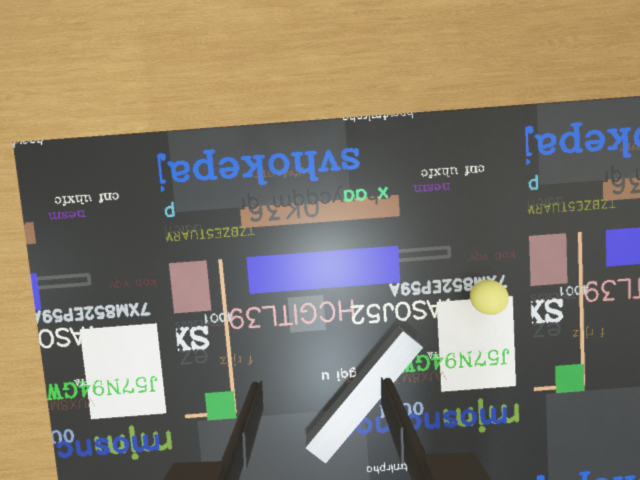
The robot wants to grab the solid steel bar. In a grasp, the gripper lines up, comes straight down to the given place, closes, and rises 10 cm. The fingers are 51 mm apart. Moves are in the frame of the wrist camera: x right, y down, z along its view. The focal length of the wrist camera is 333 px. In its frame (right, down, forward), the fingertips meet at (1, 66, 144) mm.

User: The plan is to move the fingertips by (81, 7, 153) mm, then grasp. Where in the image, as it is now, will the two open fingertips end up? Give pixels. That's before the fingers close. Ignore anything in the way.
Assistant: (383, 323) and (440, 321)

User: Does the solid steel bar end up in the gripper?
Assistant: No.

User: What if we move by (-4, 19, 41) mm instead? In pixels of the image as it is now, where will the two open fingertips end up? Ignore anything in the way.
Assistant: (268, 395) and (360, 392)

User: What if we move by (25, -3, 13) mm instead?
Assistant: (321, 374) and (429, 371)
